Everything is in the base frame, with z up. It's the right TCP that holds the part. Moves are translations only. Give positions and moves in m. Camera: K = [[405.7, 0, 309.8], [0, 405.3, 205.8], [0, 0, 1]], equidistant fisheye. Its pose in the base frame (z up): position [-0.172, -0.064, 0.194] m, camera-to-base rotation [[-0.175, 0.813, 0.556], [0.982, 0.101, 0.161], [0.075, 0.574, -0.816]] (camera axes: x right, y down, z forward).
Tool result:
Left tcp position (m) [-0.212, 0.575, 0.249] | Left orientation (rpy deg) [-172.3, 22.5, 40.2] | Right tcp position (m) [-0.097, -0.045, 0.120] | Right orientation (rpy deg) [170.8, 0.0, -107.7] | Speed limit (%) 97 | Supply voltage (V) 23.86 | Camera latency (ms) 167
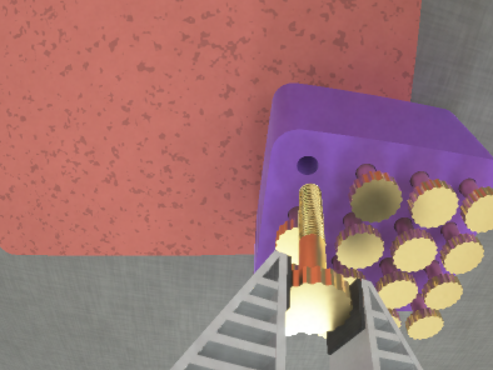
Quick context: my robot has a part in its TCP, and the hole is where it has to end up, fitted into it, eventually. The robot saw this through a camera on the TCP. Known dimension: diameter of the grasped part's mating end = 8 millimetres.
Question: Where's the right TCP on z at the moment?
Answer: 0.120 m

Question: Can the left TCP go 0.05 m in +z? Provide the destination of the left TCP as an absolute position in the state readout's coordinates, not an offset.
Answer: [-0.212, 0.575, 0.299]

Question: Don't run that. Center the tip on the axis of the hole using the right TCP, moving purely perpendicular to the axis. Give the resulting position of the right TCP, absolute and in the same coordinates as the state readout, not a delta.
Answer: [-0.098, -0.045, 0.120]
